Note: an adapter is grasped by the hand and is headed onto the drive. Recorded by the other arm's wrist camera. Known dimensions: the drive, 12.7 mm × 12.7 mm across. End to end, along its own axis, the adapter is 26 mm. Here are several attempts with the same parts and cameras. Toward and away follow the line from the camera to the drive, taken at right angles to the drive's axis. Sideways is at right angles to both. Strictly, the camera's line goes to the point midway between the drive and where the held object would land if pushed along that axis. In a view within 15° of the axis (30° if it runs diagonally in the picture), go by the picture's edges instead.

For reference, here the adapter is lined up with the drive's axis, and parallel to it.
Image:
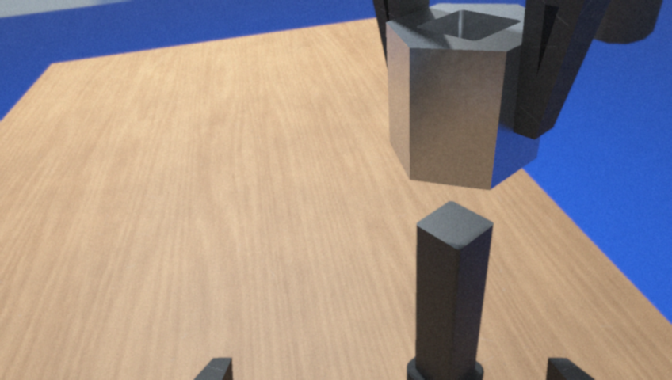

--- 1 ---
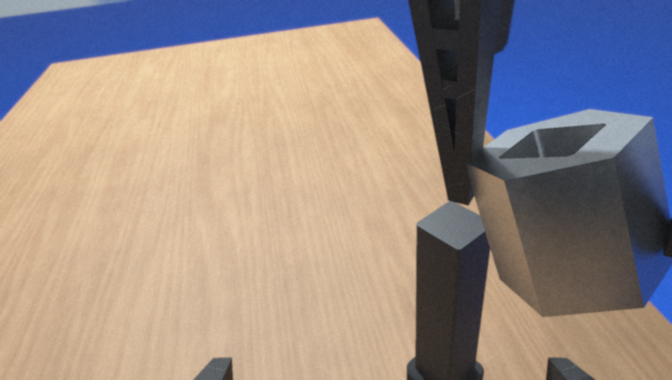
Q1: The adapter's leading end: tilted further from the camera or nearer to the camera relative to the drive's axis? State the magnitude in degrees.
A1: nearer, 10°

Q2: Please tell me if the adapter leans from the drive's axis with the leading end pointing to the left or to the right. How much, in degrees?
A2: right, 21°

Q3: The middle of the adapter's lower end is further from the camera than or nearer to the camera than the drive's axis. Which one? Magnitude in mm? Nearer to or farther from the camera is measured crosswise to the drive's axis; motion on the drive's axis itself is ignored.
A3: nearer, 13 mm

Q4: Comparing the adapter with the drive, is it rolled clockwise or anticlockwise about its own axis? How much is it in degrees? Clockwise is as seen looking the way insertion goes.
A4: anticlockwise, 4°
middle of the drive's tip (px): (454, 223)
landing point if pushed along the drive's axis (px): (576, 289)
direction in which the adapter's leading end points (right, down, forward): [0.35, 0.89, 0.29]

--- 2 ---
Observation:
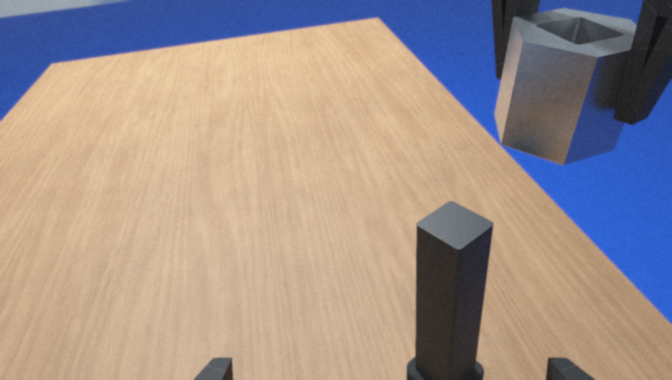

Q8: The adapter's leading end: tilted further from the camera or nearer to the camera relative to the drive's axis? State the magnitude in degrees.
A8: further, 2°

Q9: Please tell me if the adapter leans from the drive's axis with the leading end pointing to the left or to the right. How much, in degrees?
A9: left, 4°

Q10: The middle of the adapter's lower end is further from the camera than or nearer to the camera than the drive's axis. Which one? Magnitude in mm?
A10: further, 29 mm

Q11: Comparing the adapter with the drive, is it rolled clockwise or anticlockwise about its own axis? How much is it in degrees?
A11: clockwise, 18°
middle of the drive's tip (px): (454, 223)
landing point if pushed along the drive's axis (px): (544, 165)
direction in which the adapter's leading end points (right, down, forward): [0.03, 0.79, 0.62]

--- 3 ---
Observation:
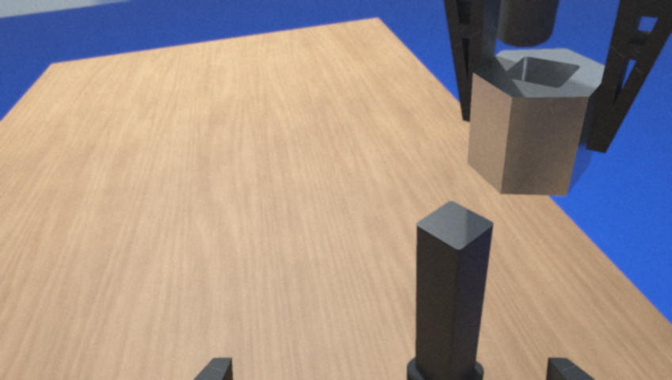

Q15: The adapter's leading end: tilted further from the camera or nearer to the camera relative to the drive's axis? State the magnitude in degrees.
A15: further, 2°

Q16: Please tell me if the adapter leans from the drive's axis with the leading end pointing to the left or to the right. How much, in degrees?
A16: right, 1°

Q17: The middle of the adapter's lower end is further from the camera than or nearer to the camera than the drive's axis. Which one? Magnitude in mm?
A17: further, 25 mm

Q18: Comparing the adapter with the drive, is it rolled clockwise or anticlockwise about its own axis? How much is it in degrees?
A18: anticlockwise, 9°
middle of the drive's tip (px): (454, 223)
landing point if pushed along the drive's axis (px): (525, 170)
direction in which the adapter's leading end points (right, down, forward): [0.10, 0.79, 0.60]

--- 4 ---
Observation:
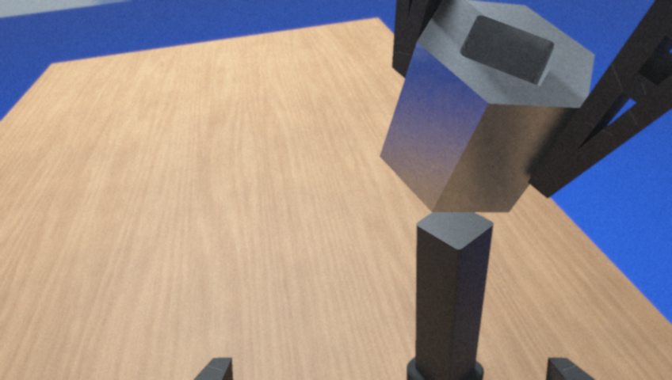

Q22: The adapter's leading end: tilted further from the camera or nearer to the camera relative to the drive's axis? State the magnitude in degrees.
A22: further, 14°

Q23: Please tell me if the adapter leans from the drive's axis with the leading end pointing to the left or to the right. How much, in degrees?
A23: left, 17°

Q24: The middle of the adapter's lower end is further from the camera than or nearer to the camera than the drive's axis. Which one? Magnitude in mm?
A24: nearer, 6 mm

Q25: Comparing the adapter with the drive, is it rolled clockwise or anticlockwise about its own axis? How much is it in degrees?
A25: anticlockwise, 27°
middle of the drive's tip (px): (454, 223)
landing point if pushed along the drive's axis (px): (448, 239)
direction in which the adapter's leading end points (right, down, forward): [-0.16, 0.61, 0.78]

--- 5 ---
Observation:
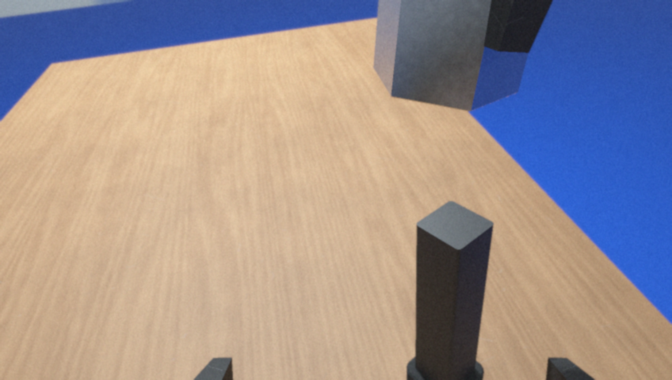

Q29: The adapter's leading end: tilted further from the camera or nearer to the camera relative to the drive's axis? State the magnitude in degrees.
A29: nearer, 2°

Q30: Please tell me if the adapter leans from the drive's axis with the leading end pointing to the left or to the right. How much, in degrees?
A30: left, 7°

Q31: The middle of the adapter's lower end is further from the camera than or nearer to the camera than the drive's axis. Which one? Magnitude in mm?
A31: further, 7 mm

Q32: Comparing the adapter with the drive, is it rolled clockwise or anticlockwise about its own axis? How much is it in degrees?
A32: 0°
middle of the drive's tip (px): (454, 223)
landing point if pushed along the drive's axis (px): (437, 204)
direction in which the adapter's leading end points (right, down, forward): [-0.04, 0.82, 0.57]

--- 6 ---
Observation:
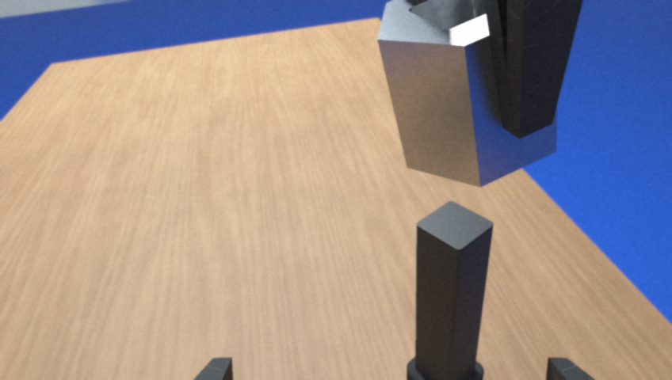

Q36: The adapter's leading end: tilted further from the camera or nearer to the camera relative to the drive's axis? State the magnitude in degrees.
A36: further, 7°

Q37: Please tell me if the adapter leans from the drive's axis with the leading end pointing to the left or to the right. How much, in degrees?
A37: right, 9°

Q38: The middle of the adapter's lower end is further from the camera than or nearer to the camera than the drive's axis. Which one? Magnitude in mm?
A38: nearer, 4 mm

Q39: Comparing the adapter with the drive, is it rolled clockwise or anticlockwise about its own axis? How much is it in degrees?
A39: clockwise, 21°
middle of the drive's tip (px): (454, 223)
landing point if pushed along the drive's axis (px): (467, 237)
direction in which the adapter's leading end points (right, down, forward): [0.26, 0.74, 0.61]

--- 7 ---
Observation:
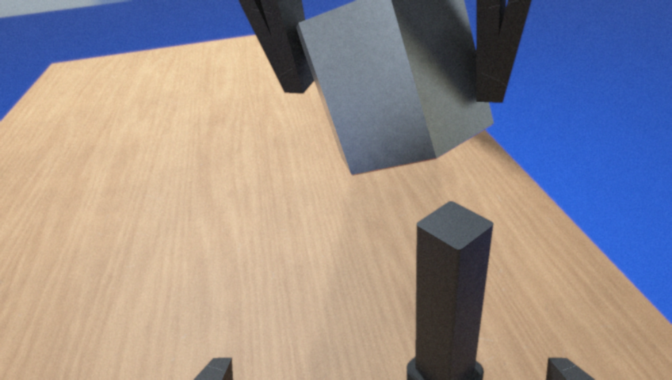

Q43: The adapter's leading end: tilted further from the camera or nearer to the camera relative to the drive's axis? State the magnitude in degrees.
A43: nearer, 14°

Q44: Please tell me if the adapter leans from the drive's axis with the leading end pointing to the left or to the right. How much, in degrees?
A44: right, 17°

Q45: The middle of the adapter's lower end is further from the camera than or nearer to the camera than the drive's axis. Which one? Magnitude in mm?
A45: nearer, 10 mm

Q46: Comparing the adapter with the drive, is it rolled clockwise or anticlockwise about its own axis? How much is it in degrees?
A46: anticlockwise, 1°
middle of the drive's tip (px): (454, 223)
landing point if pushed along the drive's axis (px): (411, 251)
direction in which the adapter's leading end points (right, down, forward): [0.32, 0.90, 0.29]
